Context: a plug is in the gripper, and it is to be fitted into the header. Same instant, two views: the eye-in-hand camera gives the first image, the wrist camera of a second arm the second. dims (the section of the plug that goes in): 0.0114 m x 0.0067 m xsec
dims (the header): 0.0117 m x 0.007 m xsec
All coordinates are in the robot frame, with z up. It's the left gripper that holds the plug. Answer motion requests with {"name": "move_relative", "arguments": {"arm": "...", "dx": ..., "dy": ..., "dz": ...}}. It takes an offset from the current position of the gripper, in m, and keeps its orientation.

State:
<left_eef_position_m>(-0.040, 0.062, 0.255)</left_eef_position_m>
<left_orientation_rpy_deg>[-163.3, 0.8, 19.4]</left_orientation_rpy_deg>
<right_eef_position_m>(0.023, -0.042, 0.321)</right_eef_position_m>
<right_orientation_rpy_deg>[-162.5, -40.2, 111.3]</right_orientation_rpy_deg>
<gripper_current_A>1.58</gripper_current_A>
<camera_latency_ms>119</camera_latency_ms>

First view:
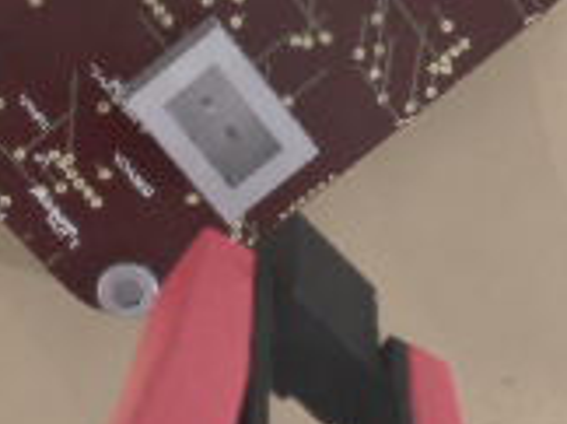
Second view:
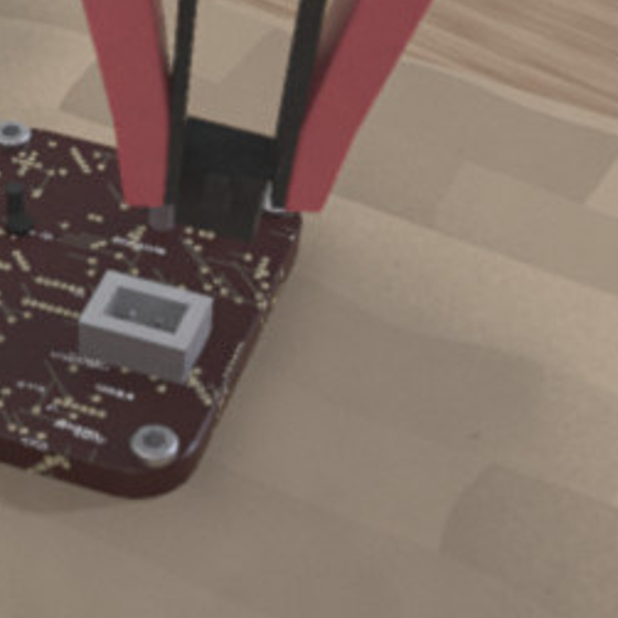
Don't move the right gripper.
{"name": "move_relative", "arguments": {"arm": "right", "dx": 0.000, "dy": 0.000, "dz": 0.000}}
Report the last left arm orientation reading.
[-163.3, 0.8, 19.4]
